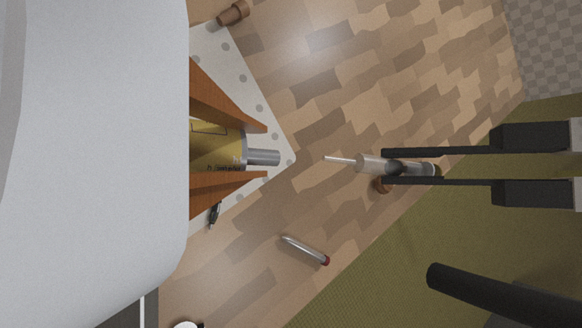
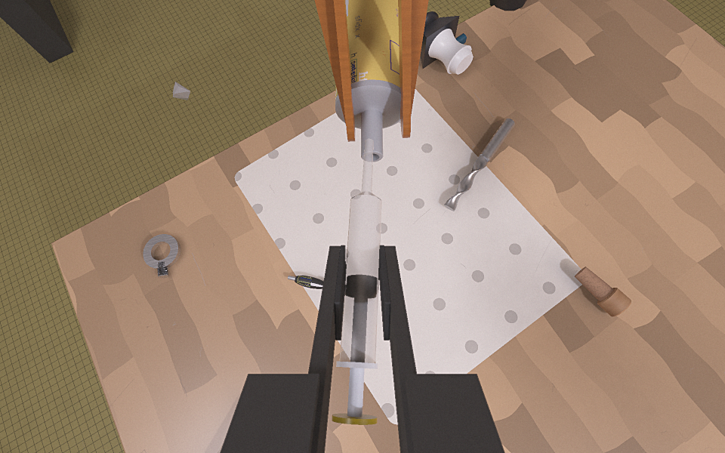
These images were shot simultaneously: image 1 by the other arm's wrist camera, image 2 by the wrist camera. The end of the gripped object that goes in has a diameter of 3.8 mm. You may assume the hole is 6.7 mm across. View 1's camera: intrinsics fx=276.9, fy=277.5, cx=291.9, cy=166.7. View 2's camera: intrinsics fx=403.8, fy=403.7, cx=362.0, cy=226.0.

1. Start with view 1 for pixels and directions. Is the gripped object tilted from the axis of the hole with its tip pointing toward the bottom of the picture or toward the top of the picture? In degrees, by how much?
3° up

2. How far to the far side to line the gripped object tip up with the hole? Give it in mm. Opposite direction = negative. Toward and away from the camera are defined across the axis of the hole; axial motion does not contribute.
33

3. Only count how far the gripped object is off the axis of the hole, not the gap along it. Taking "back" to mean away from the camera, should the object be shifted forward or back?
back
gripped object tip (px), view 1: (323, 158)
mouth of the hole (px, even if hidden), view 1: (277, 158)
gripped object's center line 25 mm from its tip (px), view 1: (358, 163)
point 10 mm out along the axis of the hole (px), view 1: (291, 159)
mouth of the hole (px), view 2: (372, 157)
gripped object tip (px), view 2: (369, 140)
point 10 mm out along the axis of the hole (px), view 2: (372, 176)
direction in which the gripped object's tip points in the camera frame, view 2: [0.05, -0.94, 0.33]
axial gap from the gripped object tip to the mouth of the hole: 11 mm
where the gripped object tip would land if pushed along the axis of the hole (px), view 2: (369, 114)
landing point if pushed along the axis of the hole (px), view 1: (305, 156)

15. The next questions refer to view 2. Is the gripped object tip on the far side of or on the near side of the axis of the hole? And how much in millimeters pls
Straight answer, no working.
33 mm to the near side
